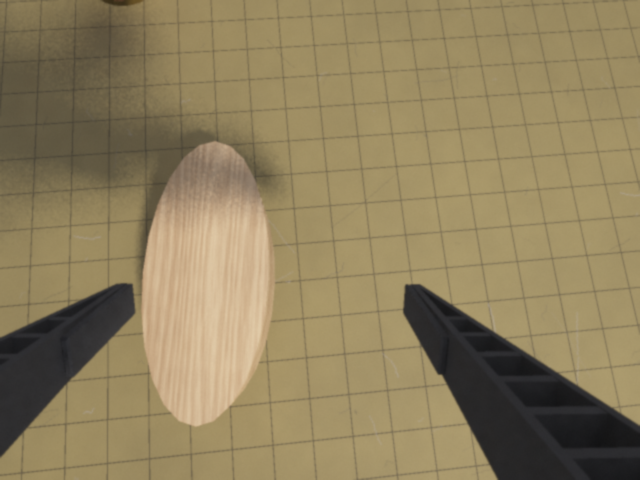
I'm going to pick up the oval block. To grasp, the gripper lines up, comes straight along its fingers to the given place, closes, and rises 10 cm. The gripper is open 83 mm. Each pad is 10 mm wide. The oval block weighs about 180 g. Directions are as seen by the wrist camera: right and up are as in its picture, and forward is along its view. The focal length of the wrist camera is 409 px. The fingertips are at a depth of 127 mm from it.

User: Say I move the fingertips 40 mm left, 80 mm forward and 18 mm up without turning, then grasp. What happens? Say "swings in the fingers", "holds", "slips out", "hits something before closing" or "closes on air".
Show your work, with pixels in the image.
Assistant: Open fingertips: (126, 240) and (292, 241)
Their height above the table: 41 mm
Way in: clear.
The fingers overlap it by 6 mm from their tips.
Width at the pads: 59 mm
Once gripped, the pads press on it head-on.
Weight: about 180 g
Center of mass: (215, 278)
The pads can hold that.
Answer: holds
